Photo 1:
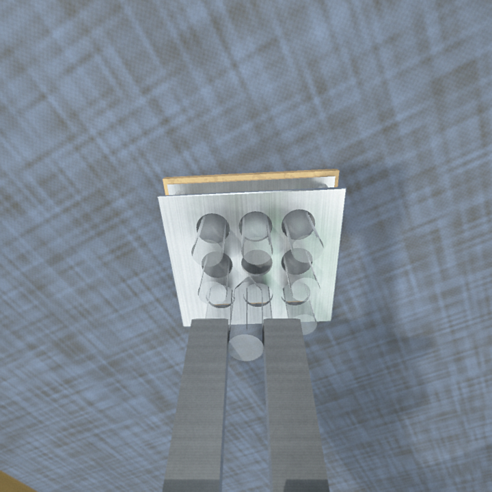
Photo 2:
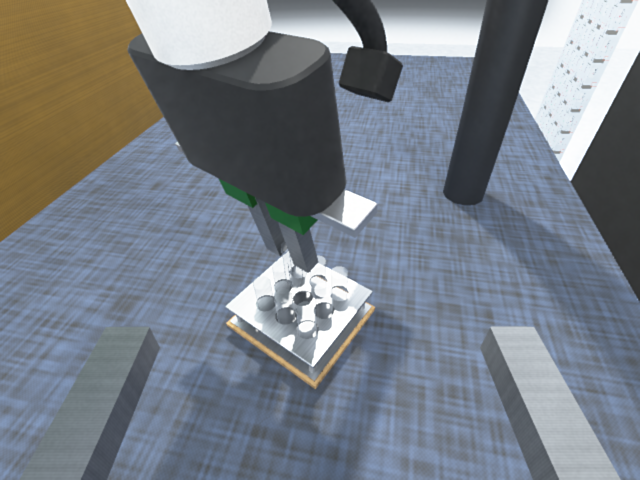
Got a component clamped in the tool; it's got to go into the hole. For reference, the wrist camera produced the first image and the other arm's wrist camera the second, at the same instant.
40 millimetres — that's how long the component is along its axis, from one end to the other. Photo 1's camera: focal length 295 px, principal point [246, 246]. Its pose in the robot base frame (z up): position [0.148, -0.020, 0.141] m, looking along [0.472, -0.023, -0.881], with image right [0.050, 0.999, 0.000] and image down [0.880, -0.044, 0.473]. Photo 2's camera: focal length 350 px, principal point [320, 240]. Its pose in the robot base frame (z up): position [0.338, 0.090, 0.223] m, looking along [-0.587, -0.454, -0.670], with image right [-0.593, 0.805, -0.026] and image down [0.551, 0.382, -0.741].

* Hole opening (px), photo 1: [256, 263]
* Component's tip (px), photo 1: [248, 279]
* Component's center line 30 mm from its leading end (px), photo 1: [246, 327]
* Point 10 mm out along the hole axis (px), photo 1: [257, 275]
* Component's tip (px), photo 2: [295, 288]
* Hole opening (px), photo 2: [302, 297]
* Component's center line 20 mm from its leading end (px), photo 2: [293, 268]
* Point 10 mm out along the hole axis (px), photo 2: [302, 288]
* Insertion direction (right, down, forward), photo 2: [0.03, 0.74, 0.67]
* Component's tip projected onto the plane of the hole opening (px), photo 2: [296, 297]
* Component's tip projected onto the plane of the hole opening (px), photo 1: [248, 267]
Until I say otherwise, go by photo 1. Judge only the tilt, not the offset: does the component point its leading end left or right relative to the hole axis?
Right
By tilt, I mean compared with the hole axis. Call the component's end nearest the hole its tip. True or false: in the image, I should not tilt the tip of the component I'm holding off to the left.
False
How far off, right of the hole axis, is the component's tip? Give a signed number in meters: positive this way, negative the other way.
-0.0040
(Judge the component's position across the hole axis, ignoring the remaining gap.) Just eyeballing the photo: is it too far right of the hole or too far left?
It's too far left.
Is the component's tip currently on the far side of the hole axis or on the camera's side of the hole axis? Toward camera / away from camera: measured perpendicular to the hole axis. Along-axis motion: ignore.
Far side
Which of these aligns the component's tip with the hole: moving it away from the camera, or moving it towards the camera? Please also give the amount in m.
Towards, 0.0020 m
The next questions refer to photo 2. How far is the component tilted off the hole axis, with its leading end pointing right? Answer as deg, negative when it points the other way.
0.9
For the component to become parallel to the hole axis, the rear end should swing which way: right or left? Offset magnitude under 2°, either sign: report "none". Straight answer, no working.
none
